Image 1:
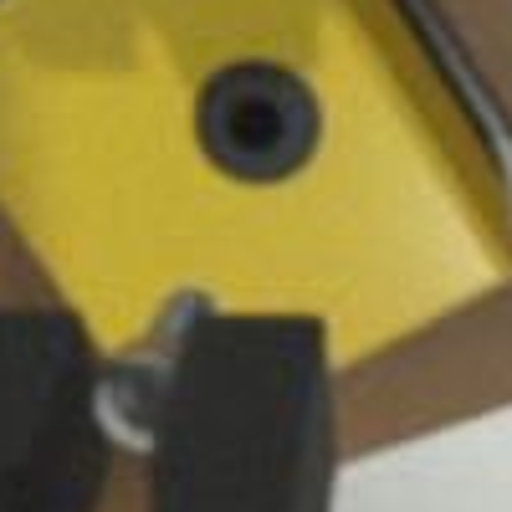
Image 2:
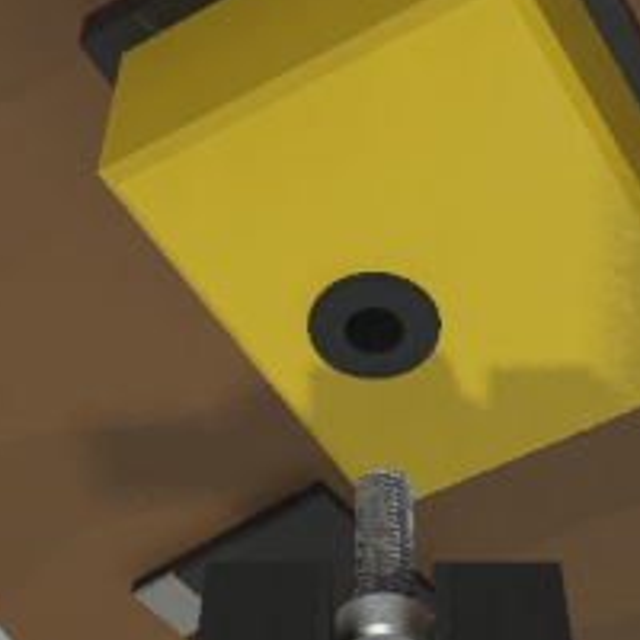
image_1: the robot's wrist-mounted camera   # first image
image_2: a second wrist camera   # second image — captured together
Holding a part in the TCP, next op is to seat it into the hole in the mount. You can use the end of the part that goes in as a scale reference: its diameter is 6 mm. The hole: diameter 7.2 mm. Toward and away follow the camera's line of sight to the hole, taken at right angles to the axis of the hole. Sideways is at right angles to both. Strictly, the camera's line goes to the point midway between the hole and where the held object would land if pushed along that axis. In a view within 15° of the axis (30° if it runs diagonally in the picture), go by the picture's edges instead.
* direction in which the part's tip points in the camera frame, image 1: [0.08, -0.26, 0.96]
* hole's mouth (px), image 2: (374, 331)
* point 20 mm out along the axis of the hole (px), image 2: (373, 443)
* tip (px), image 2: (384, 487)
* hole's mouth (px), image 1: (255, 124)
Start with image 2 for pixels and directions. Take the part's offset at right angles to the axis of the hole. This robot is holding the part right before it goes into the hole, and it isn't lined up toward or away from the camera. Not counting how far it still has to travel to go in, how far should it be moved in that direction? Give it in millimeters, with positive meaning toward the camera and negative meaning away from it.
-8.3 mm
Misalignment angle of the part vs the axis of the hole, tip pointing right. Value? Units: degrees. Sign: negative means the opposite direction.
0.1
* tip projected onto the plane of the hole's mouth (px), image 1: (249, 190)
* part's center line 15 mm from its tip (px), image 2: (384, 602)
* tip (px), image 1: (191, 312)
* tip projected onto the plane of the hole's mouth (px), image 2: (384, 274)
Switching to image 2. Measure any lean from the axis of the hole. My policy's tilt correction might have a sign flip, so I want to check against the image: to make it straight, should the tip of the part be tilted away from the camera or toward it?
The tip should be tilted away from the camera.
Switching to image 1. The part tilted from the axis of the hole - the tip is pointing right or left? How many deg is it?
right, 1.6°
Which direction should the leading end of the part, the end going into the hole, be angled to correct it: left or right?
left
